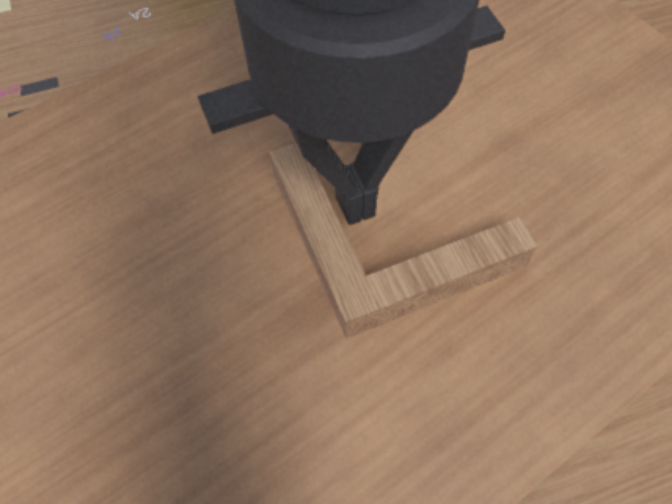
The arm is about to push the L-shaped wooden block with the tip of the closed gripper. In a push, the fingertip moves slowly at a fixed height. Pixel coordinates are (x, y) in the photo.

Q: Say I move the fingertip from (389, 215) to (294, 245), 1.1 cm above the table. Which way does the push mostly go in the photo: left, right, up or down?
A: left

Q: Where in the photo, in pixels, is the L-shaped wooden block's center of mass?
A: (378, 251)

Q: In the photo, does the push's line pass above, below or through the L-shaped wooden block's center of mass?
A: Above it

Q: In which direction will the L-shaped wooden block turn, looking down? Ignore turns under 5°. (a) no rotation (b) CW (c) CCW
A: c
